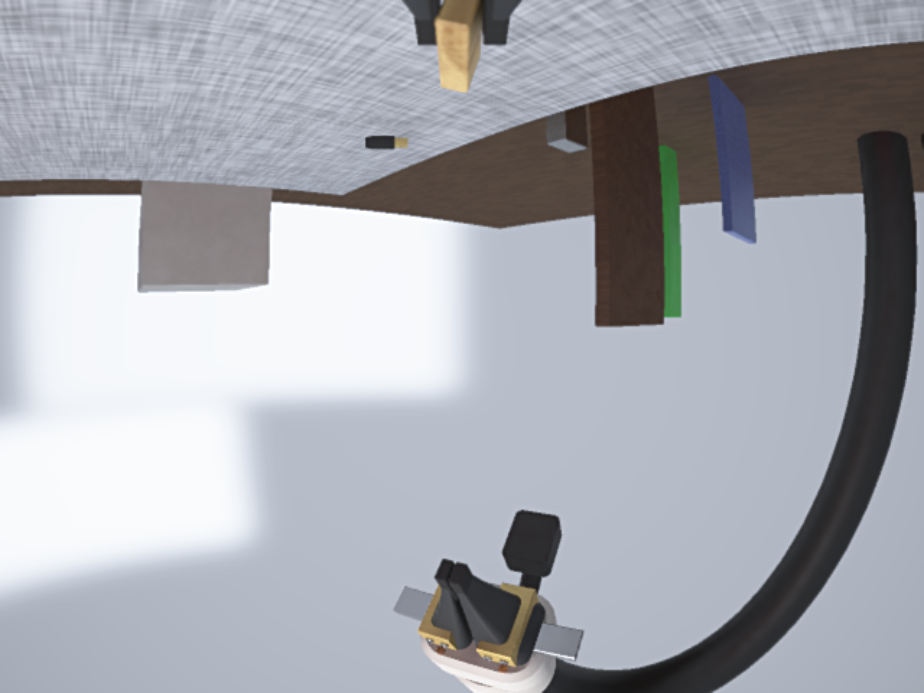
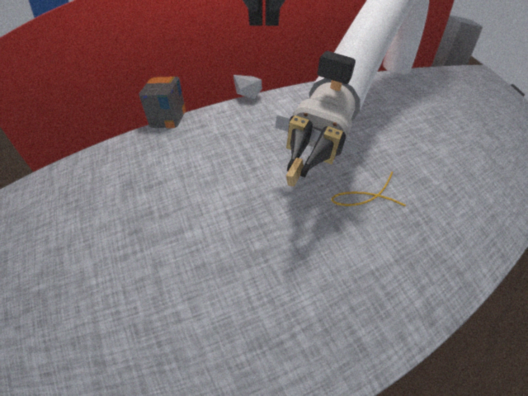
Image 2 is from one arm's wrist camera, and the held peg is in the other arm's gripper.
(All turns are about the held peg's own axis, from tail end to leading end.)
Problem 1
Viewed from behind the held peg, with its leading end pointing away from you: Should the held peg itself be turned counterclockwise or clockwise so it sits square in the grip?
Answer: counterclockwise
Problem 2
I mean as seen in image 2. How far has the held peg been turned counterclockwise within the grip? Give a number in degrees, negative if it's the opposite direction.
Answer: 16
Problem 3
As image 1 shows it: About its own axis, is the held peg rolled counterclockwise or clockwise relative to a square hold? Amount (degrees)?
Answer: 16° clockwise
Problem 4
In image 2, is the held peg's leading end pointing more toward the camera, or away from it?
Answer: toward
